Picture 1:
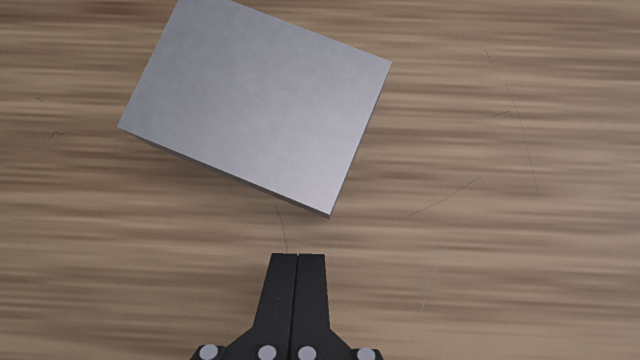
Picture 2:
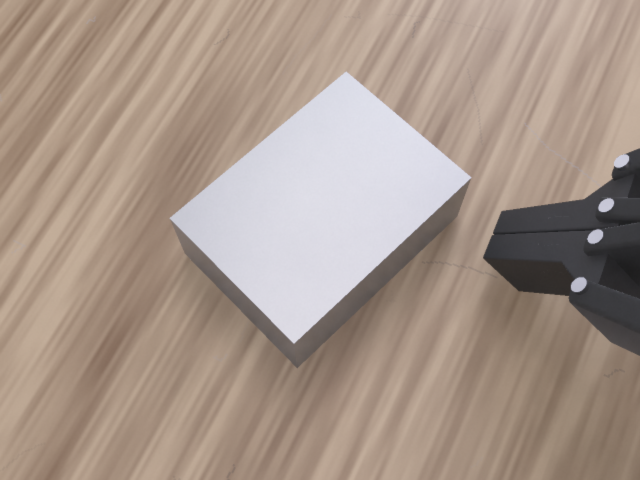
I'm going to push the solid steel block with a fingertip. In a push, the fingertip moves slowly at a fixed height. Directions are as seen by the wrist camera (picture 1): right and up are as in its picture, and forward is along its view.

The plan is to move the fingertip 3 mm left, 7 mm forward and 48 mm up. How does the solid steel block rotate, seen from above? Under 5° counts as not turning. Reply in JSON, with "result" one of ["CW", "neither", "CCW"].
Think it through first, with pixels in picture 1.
The push goes from (298, 275) to (291, 140).
In picture 1, it goes mostly up.
The center of mass is at (261, 107).
The push's line passes right of the center of mass.
Pushing up, right of the center of mass, turns it counterclockwise.
Answer: {"result": "CCW"}

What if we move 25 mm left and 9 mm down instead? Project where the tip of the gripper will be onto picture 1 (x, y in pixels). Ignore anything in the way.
(225, 301)

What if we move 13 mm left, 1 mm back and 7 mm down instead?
(259, 296)

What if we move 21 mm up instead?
(298, 214)
